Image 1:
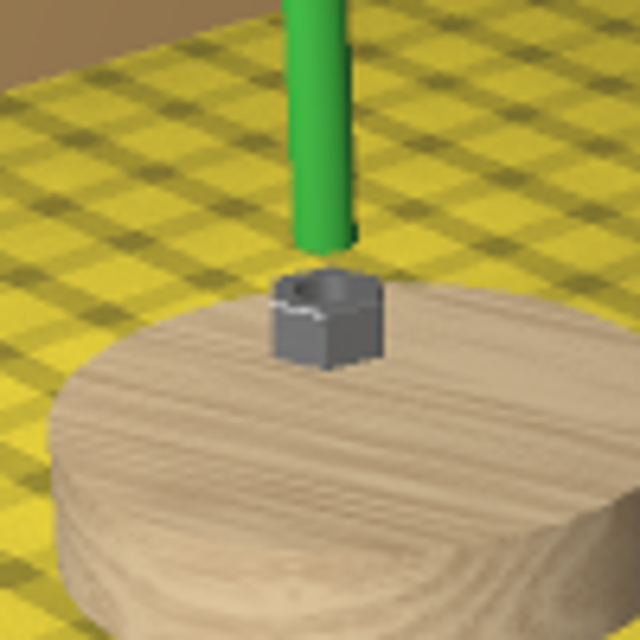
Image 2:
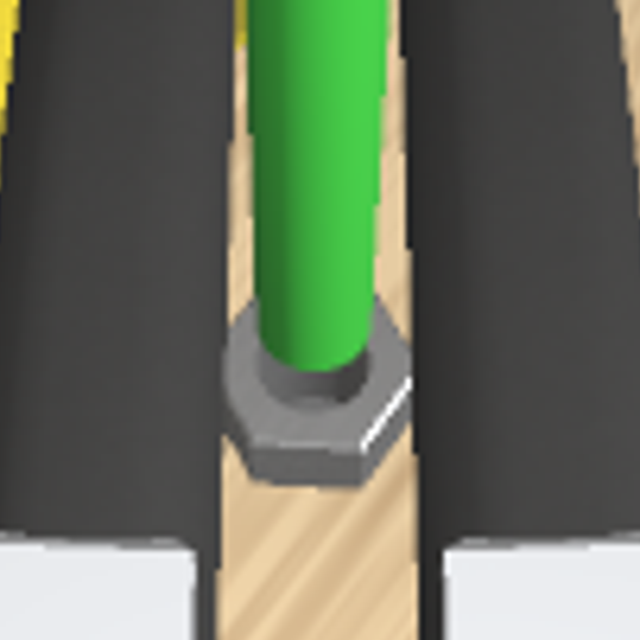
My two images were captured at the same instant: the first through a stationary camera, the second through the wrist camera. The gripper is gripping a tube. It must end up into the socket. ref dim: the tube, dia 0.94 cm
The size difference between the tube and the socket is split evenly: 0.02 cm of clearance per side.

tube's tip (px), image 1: (325, 241)
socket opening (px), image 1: (326, 289)
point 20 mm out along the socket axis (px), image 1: (321, 164)
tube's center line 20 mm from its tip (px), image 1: (320, 115)
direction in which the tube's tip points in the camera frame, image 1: [-0.02, 0.90, 0.43]
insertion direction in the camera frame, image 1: [-0.02, 0.90, 0.43]
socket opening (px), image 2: (313, 362)
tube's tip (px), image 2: (313, 321)
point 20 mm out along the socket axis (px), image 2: (313, 250)
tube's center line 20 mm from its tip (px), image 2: (314, 199)
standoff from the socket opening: 0.76 cm
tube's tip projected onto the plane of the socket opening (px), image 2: (313, 361)
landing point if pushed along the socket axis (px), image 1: (327, 289)

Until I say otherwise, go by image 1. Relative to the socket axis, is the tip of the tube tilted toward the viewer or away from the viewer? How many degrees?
0.2° away
